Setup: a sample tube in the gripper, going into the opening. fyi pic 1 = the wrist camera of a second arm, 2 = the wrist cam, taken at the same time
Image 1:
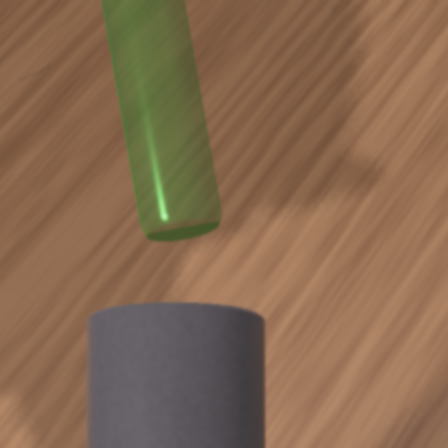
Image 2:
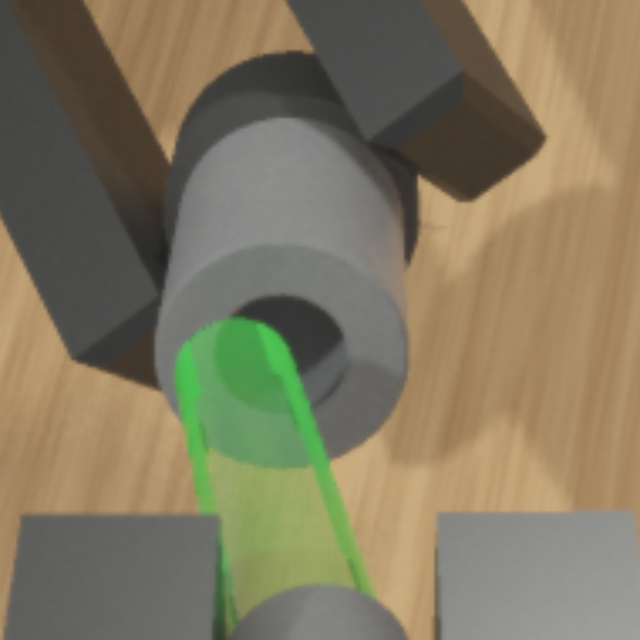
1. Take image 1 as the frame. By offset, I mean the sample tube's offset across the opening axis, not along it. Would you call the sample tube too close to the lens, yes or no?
Yes

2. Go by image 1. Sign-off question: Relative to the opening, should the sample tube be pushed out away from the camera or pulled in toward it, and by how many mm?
Out away from the camera, 4.2 mm

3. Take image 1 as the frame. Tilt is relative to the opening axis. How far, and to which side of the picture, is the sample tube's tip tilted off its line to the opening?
10° to the right

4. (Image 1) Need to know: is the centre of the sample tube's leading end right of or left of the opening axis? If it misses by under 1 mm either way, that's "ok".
ok

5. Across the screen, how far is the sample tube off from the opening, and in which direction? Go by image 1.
0.8 mm to the right

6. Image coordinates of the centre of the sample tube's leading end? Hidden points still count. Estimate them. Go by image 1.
[183, 230]

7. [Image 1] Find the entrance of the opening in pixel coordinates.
[176, 318]

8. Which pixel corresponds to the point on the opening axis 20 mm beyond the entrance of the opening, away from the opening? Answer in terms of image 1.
[176, 136]

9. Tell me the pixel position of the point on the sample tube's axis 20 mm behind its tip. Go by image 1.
[151, 46]

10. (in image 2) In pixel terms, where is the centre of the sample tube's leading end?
[233, 371]

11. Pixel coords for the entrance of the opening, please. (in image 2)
[282, 358]

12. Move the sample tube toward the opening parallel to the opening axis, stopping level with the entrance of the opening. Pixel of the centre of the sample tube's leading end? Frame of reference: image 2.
[238, 324]

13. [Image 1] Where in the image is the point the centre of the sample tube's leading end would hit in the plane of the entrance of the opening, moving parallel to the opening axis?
[183, 311]

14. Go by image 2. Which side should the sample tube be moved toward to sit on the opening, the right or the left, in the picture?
right

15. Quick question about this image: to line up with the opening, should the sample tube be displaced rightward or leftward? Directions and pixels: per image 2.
It should be displaced rightward.

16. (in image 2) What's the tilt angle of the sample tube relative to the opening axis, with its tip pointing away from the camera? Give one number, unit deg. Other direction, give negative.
7
